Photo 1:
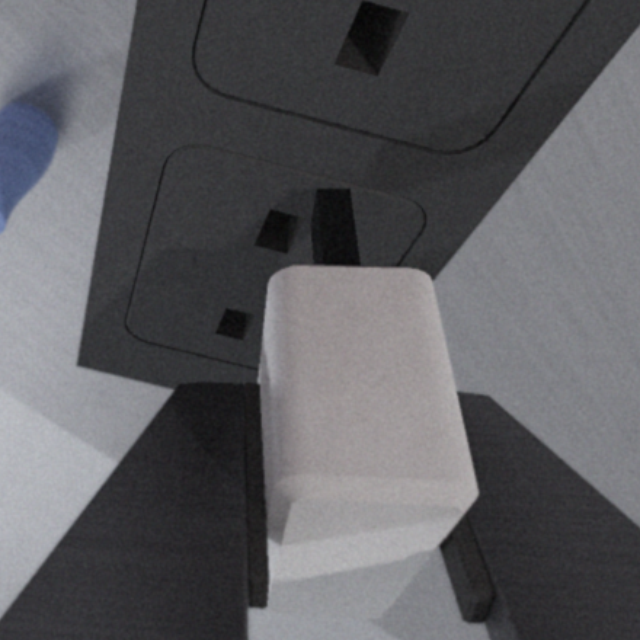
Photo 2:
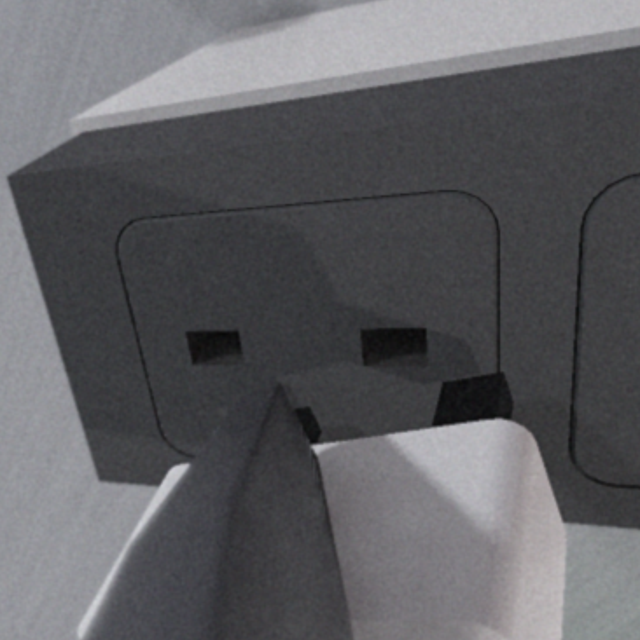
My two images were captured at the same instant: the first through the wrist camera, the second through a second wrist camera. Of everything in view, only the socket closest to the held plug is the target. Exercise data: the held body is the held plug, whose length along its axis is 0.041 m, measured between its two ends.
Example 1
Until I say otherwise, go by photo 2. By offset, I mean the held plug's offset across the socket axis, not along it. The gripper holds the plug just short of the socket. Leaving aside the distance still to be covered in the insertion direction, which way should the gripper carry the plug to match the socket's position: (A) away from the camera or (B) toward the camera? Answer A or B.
B
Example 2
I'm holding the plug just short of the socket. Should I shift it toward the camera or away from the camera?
I should shift it toward the camera.
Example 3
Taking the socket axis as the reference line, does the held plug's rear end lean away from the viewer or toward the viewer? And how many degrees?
Away, 4 deg
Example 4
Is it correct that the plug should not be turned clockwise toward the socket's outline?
No
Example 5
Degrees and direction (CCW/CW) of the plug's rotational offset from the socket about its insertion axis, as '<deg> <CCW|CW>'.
14 CCW
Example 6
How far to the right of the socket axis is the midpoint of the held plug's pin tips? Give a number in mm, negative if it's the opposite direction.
11
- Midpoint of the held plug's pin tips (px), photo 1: (318,264)
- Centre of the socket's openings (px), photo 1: (255,282)
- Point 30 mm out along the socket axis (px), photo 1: (237,462)
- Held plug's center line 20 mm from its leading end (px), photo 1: (328,388)
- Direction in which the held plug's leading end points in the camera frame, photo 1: [0.08, -0.79, 0.61]
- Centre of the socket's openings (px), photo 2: (299,348)
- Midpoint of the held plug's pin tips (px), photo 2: (379,405)
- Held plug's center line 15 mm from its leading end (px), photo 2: (351,490)
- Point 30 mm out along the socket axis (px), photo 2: (213,497)
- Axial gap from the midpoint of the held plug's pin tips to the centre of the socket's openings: 3 mm
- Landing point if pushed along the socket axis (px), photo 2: (383,394)
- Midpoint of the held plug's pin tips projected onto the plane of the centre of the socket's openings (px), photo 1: (318,250)
